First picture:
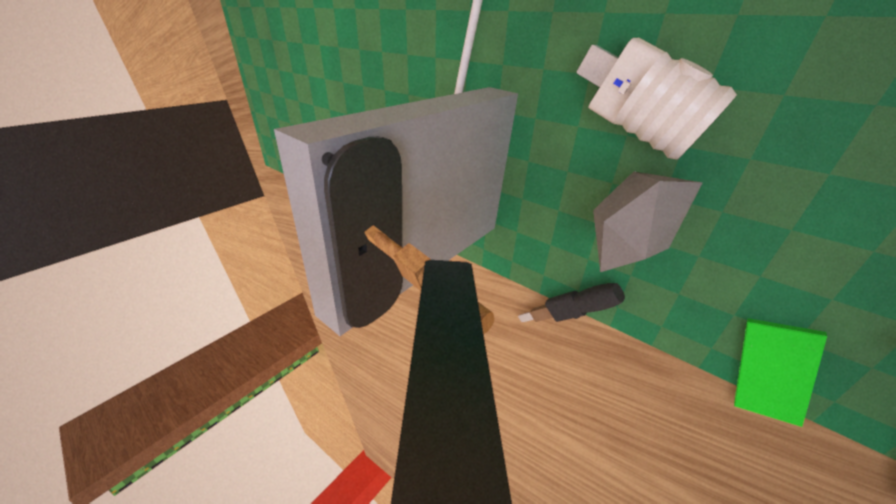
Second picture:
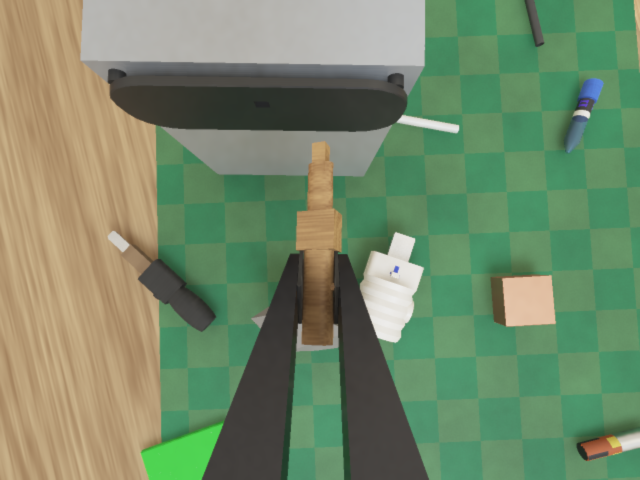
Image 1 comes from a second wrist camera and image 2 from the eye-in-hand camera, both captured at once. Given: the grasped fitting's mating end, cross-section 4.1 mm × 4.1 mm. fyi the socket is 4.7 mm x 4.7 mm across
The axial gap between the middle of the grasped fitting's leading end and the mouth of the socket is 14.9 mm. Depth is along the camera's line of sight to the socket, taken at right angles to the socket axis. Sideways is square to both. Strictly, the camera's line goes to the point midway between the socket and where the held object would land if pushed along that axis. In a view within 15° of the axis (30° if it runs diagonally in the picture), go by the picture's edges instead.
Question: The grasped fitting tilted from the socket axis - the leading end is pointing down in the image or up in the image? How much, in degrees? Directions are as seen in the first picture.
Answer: 6° up
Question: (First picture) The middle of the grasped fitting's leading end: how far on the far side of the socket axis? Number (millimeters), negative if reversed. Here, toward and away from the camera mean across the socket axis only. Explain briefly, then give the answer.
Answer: The first picture: leading end at (370, 232), socket at (362, 249)
The second picture: leading end at (321, 144), socket at (262, 104)
Let g be the gap along the axis, d the offset away from the first picture's camera, and s the offset downward in the first picture
s ≈ -7.7 mm
In the first picture it looks -1.1 mm out along the axis: 0.76 g + 0.65 d + 0.02 s = -1.1
In the second picture it looks 17.8 mm across the axis (right is positive): -0.63 d - 0.78 s = 17.8
Solving: g = 14.8 mm, d = -18.7 mm
Answer: -18.7
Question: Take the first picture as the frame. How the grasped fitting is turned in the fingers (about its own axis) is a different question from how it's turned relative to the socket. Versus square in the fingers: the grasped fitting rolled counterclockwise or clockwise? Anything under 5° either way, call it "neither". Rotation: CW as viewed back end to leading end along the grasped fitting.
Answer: counterclockwise
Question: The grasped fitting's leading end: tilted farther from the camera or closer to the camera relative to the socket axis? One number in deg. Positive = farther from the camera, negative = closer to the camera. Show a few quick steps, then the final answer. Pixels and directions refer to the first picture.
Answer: If it were straight, the grasped fitting would be seen about 49° from end-on
It's seen about 44° from end-on
Its back end leans 49 - 44 = 5° closer to the camera, so its leading end points farther from the camera
Answer: +5
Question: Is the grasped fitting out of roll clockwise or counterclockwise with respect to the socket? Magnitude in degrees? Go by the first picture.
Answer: 21° counterclockwise
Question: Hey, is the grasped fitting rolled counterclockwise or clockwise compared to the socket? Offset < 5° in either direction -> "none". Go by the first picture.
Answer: counterclockwise
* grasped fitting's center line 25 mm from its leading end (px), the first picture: (412, 265)
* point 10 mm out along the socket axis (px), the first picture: (378, 259)
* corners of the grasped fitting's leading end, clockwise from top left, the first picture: (364, 232), (373, 225), (376, 232), (368, 239)
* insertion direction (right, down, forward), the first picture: [-0.78, -0.41, 0.48]
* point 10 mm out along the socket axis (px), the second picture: (261, 135)
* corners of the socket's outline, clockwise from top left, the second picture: (253, 101), (268, 101), (270, 107), (256, 107)
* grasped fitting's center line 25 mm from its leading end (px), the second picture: (319, 225)
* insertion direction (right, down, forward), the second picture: [0.01, -1.00, 0.05]
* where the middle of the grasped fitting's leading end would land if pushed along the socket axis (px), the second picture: (321, 96)
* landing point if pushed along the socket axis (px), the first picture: (345, 217)
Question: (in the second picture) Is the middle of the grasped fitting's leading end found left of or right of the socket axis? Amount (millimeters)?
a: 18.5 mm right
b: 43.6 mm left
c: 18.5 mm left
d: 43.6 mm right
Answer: a
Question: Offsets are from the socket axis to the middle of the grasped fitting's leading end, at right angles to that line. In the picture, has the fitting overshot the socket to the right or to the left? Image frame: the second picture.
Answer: It has overshot to the right.
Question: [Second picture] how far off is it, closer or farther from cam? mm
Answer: closer, 8.5 mm
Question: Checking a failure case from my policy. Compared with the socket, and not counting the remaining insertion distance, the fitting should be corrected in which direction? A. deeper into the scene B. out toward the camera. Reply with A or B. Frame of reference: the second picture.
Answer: A
